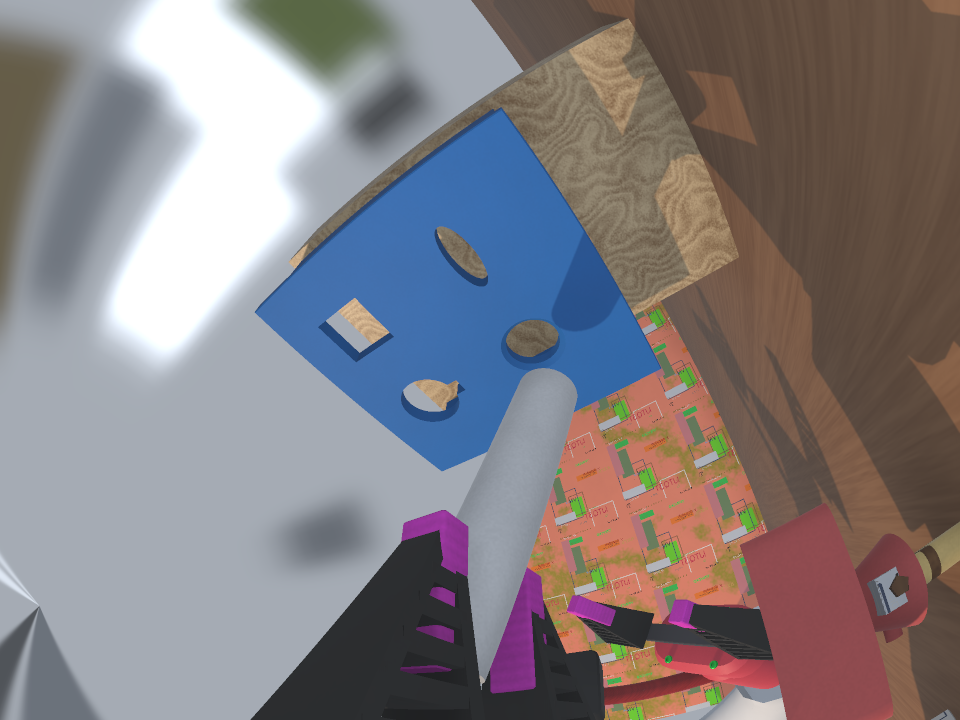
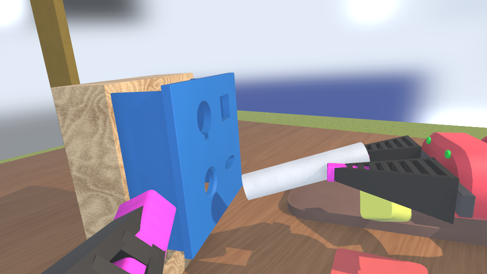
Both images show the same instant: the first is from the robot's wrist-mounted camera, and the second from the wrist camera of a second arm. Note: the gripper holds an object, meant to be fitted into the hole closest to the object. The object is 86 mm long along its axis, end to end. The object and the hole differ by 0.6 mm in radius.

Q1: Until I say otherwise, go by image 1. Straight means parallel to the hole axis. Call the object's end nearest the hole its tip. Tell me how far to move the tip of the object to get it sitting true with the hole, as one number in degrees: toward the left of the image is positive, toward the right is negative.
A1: 17.9°
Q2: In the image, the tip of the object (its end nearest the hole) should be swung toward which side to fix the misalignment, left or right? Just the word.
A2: left
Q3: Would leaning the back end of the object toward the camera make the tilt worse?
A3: Yes
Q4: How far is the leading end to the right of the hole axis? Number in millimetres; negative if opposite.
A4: 2
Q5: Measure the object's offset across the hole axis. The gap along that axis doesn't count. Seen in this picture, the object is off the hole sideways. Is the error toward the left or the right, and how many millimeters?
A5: Toward the right, 2 mm
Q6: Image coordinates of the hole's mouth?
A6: [533, 345]
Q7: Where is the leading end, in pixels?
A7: [547, 393]
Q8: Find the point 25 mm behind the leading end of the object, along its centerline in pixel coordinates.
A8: [527, 448]
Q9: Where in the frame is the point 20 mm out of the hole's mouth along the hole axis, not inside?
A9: [538, 382]
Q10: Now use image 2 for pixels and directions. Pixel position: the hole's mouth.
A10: [211, 182]
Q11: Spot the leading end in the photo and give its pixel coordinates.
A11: [245, 187]
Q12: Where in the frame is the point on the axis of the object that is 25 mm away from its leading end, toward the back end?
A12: [278, 178]
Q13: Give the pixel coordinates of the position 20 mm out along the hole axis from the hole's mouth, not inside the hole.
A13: [236, 183]
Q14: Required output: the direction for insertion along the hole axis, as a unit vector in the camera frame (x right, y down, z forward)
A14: [-0.96, -0.01, 0.29]
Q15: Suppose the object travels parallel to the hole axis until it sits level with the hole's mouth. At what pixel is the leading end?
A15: [211, 185]
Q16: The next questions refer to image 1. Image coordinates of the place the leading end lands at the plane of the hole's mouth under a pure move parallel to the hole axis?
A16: [539, 342]
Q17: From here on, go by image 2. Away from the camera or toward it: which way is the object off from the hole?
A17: away
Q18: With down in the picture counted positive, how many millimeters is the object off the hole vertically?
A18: 2 mm
